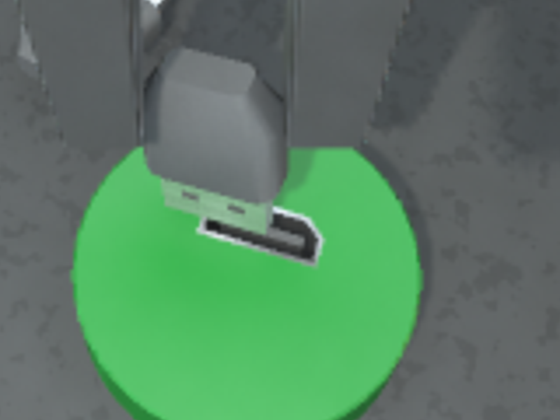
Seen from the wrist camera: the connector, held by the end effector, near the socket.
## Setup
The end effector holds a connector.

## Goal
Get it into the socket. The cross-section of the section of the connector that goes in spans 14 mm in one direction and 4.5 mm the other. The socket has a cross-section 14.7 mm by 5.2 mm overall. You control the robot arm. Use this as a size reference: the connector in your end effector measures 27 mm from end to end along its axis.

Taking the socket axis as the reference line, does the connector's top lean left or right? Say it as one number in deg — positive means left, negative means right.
+5.2
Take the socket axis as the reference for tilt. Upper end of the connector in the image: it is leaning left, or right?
left
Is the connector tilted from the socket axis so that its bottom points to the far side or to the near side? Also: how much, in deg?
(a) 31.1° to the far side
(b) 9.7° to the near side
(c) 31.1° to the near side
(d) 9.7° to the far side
b
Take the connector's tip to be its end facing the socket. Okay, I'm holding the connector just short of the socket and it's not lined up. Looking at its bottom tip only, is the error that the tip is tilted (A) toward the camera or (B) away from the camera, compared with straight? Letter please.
A
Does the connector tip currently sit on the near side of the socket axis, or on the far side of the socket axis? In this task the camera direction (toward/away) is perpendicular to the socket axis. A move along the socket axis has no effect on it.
far side
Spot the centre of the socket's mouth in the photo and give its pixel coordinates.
(262, 227)
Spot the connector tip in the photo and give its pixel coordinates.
(221, 207)
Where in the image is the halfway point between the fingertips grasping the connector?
(213, 104)
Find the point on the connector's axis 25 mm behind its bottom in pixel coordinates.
(208, 82)
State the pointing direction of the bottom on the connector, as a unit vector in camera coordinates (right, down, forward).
[0.07, 0.66, 0.75]
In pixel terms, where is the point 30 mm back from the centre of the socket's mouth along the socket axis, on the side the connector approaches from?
(276, 116)
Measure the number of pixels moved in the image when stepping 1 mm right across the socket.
7.7
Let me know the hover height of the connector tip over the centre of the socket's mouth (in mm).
2 mm
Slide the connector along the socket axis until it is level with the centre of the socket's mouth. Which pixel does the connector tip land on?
(221, 213)
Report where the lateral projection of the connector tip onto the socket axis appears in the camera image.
(263, 222)
